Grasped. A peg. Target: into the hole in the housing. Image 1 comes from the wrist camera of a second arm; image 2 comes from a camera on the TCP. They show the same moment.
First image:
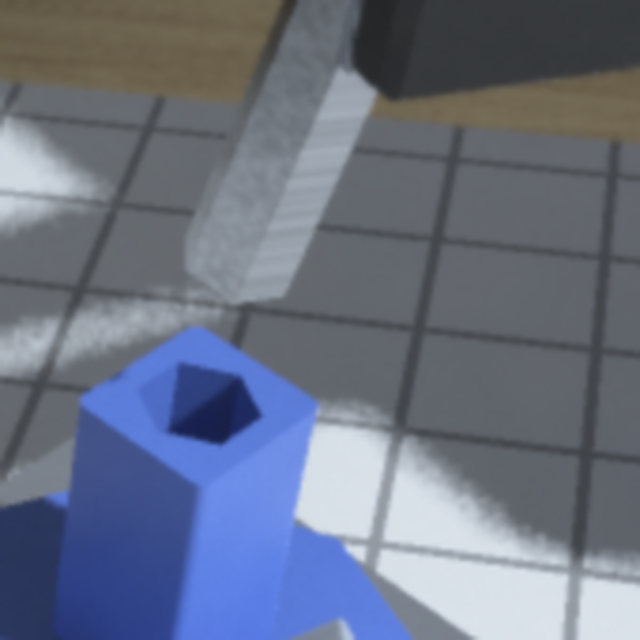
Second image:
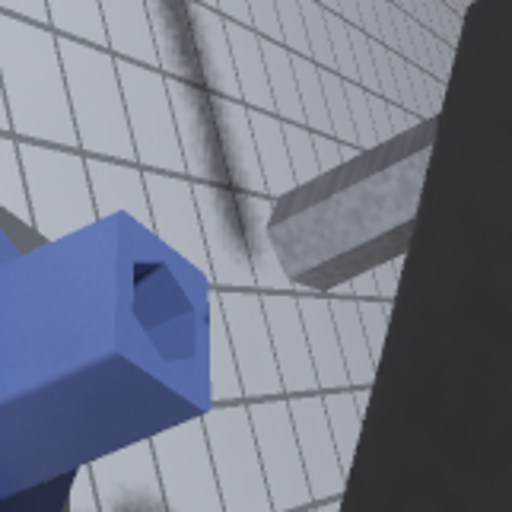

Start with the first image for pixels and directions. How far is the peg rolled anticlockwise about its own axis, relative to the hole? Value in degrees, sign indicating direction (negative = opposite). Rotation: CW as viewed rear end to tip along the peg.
-20

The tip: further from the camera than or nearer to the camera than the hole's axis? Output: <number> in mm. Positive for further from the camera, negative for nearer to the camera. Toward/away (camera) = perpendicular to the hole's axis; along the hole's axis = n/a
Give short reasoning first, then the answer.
The first image: tip at [235, 264], hole at [199, 402]
The second image: tip at [300, 244], hole at [164, 310]
Let g be the gap along the axis, d the offset away from the first image's camera, and s the offset to the right in the first image
s ≈ 1.4 mm
In the first image it looks 15.2 mm out along the axis: 0.76 g + 0.65 d = 15.2
In the second image it looks -0.7 mm across the axis (down is positive): 0.99 d - 0.11 s = -0.7
Solving: g = 20.5 mm, d = -0.6 mm
Answer: -0.6

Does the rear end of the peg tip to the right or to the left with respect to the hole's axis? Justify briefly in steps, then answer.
Tip at [235, 264]
30 mm back along its center line: [331, 42]
If it were straight, that would be at [276, 25]
The difference has a component of 57.4 px to the right
At about 10.21 px/mm, that's 57.4 / 10.21 = 5.6 mm
Its rear end leans asin(5.6 / 30) = 11° that way, so its tip points to the left
Answer: Right

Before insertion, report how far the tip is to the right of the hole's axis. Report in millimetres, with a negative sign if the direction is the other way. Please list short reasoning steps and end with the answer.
Tip at [235, 264], hole at [199, 402]
Gap along the axis ≈ 20.4 mm
Pushed straight in, it lands at [211, 408]
Its miss has a component of 12.2 px to the right
Scale that way ≈ 8.96 px/mm
Offset = 12.2 / 8.96 = 1.4 mm
Answer: 1.4

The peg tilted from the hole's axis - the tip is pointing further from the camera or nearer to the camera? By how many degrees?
1° further
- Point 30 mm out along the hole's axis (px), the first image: [235, 187]
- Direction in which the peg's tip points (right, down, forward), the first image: [-0.25, 0.72, 0.65]
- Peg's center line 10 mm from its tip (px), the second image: [365, 211]
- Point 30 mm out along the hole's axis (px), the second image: [376, 217]
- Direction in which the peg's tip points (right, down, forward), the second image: [-0.82, 0.42, 0.39]
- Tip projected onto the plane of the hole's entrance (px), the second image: [157, 307]

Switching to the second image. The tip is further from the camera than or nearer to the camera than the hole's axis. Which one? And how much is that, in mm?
1.3 mm nearer
